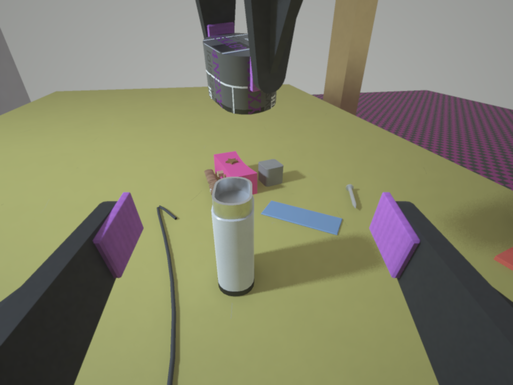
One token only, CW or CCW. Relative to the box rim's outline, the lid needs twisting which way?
CW

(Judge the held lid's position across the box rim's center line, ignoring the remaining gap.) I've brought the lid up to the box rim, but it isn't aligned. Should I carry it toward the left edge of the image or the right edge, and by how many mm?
The left edge, 7 mm

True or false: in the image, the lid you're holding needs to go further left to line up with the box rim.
True

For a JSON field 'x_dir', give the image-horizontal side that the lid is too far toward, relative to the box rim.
right

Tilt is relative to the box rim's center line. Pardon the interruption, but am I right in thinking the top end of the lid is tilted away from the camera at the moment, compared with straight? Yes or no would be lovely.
No

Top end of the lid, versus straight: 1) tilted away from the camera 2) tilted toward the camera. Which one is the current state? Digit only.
2
